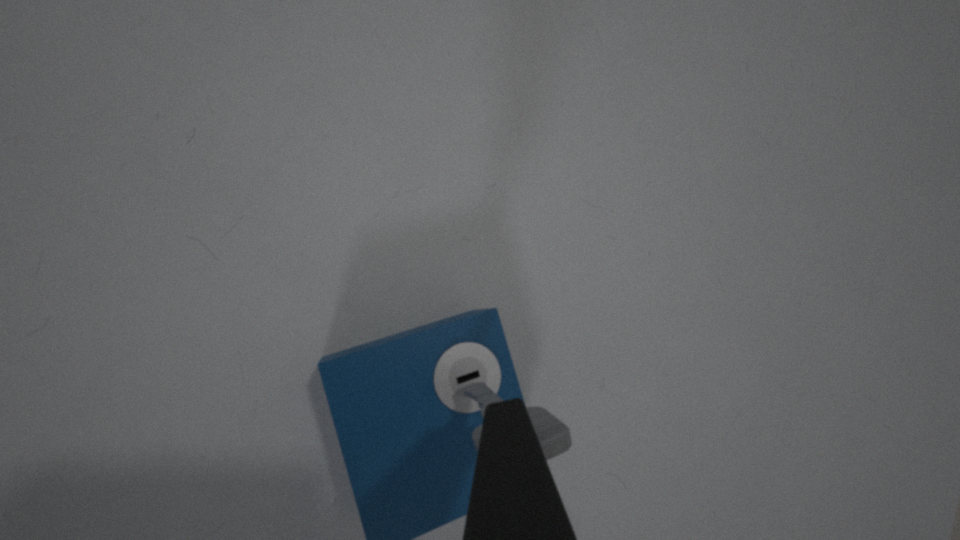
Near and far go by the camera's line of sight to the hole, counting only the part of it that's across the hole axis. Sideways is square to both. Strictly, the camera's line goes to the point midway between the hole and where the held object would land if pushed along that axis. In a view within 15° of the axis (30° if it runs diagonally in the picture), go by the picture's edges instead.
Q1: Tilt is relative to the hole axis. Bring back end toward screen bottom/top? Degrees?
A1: Toward screen top, 8°
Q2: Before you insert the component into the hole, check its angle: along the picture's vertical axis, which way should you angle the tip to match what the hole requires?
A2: Down
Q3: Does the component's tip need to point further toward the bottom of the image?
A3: Yes
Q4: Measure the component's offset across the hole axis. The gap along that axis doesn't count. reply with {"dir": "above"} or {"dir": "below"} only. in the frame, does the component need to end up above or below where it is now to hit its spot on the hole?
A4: {"dir": "above"}
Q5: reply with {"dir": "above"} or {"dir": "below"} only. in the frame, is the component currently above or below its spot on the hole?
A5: {"dir": "below"}
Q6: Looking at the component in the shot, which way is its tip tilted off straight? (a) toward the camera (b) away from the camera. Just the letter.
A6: a
